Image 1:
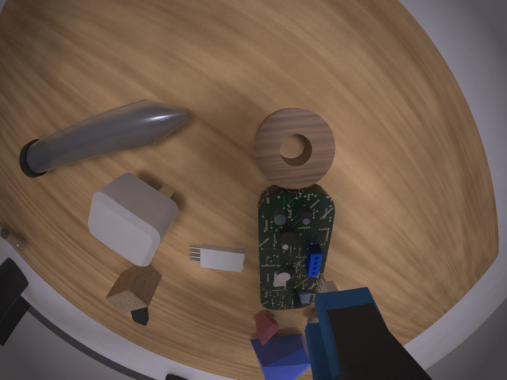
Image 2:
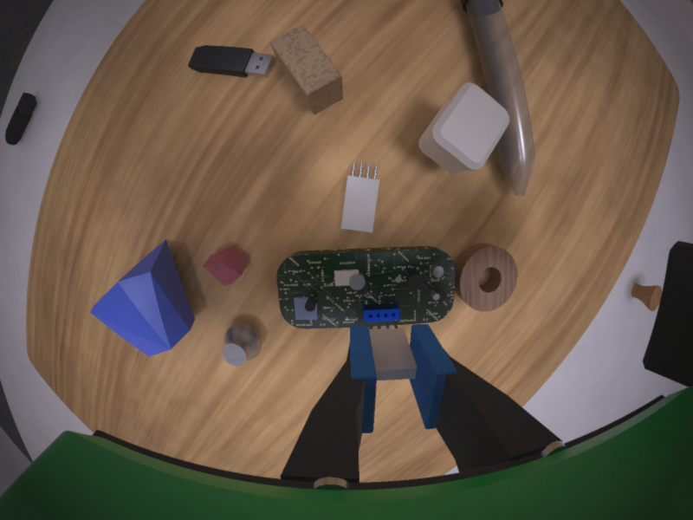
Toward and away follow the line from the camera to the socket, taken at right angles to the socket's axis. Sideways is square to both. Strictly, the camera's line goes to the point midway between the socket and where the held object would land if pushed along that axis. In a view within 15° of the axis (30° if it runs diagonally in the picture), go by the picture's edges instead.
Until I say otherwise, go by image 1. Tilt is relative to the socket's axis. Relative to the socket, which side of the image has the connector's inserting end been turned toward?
Left
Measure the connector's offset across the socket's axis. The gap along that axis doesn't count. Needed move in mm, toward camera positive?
0.7 mm
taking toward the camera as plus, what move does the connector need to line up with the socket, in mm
+0.7 mm
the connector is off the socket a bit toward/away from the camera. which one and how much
away, 0.7 mm
